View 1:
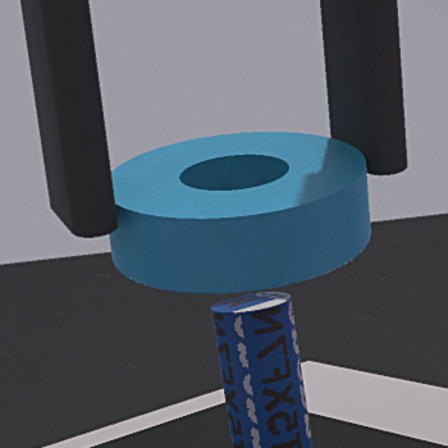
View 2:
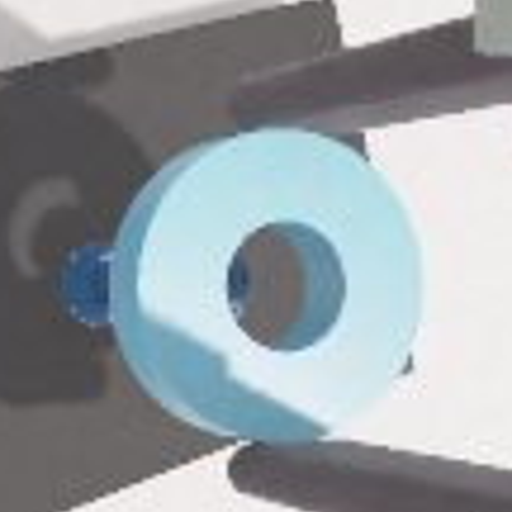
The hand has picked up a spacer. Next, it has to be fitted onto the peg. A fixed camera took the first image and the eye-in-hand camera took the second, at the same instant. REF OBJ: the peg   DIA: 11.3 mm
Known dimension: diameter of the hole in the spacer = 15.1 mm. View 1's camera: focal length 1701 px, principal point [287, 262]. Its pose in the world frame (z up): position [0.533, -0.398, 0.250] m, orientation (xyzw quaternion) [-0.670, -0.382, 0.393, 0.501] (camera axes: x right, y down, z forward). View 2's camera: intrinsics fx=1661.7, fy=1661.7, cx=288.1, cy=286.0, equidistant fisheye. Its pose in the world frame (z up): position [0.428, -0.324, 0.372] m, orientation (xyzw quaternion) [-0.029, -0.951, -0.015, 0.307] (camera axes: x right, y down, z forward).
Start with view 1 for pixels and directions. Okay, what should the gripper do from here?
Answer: Tilt the spacer's rear end 3 deg to the left and 11 deg further from the camera, pivoting on its leading end. Then guide it straight on.
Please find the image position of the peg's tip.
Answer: [250, 301]
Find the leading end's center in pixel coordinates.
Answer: [241, 243]
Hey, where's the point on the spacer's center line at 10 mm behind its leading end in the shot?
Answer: [234, 175]
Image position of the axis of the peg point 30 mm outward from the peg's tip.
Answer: [218, 88]
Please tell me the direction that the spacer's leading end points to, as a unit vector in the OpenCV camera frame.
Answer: [0.09, 0.93, 0.37]
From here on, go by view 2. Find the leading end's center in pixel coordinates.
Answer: [250, 286]
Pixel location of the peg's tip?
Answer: [211, 285]
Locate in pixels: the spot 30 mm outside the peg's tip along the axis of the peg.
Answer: [362, 288]
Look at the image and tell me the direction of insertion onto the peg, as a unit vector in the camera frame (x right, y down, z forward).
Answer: [-0.58, -0.01, 0.81]
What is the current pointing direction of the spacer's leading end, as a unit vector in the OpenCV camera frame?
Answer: [-0.42, 0.00, 0.91]
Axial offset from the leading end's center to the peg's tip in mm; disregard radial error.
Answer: 8 mm
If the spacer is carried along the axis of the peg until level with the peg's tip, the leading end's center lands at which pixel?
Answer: [211, 285]
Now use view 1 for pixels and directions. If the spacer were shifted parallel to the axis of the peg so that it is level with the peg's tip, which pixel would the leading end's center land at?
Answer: [250, 302]
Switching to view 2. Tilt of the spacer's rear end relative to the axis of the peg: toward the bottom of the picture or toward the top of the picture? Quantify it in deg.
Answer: 0 deg
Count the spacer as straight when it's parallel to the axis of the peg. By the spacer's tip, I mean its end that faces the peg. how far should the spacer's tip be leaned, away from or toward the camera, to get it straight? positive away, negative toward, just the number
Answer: -11°
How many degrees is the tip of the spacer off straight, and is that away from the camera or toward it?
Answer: 11°, away from the camera
